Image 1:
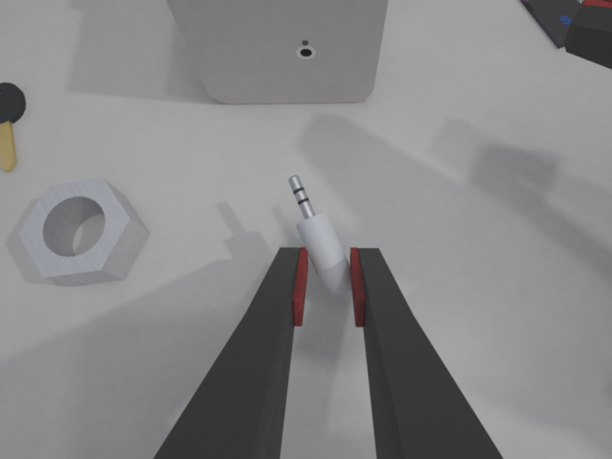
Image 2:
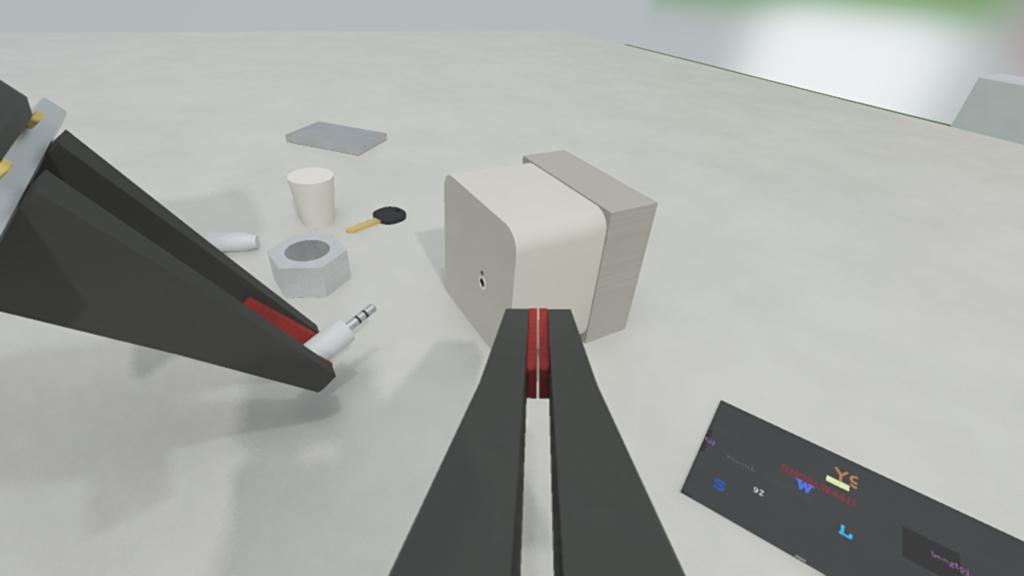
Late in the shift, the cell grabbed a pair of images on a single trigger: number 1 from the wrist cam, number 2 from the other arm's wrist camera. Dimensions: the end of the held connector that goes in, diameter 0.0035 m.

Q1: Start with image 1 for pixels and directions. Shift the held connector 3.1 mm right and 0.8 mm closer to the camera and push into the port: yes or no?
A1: No. Tilt the held connector's rear end 24.8° left and 9.6° closer to the camera, pivoting on its leading end. Then make that move, and guide it straight in.
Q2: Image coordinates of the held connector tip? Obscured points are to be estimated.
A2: (292, 177)
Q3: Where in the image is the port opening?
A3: (306, 52)
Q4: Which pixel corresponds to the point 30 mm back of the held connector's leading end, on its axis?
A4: (333, 269)
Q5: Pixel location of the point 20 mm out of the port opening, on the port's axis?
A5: (304, 105)
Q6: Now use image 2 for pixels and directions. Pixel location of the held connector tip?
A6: (374, 306)
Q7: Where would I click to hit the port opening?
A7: (482, 282)
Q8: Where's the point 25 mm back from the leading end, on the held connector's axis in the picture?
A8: (320, 349)
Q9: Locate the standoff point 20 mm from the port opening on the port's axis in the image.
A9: (437, 294)
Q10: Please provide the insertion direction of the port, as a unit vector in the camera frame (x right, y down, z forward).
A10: [0.86, -0.24, 0.44]
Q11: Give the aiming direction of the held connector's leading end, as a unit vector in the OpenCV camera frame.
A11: [0.58, -0.58, 0.57]
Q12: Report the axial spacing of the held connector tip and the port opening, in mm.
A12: 44.3 mm
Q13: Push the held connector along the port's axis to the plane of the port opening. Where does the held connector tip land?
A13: (478, 279)
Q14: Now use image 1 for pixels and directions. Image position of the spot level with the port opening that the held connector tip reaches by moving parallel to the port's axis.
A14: (296, 54)
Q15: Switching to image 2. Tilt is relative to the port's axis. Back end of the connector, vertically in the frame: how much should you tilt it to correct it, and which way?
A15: 23.2°, up
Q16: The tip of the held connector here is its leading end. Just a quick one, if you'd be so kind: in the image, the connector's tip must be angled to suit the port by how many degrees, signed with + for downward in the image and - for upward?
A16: +23.2°
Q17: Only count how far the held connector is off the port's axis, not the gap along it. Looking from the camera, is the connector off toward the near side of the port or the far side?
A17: Far side
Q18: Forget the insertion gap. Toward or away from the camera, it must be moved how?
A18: Toward the camera
